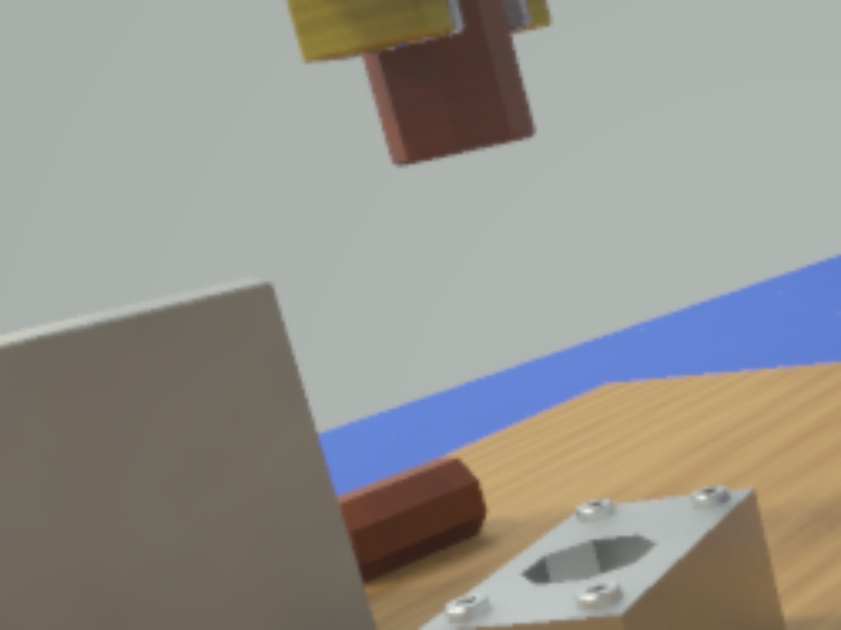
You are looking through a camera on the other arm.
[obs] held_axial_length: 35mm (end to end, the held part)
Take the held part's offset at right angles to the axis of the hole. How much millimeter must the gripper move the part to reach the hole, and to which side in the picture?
2.4 mm to the right
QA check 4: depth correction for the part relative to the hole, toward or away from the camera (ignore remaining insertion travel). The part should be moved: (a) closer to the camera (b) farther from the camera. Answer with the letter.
a
